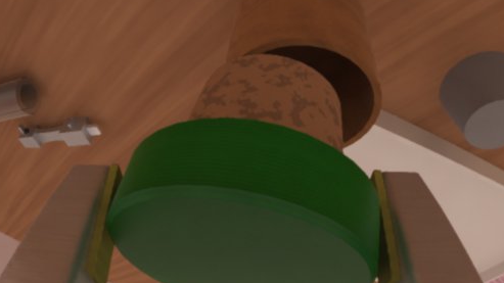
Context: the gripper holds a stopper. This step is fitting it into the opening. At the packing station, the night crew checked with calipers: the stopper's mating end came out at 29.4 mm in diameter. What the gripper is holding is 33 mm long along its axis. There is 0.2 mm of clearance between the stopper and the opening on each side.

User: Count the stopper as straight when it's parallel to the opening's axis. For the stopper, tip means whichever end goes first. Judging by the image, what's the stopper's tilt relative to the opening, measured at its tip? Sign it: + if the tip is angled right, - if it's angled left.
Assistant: 5°
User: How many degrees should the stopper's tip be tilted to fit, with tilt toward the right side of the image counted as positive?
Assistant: -5°
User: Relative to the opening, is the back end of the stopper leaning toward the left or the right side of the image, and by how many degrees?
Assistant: Toward the left side, 5 degrees
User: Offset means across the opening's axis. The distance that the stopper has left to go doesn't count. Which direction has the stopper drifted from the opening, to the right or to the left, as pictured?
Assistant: It has drifted to the left.
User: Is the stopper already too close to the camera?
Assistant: Yes
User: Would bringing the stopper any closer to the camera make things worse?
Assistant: Yes
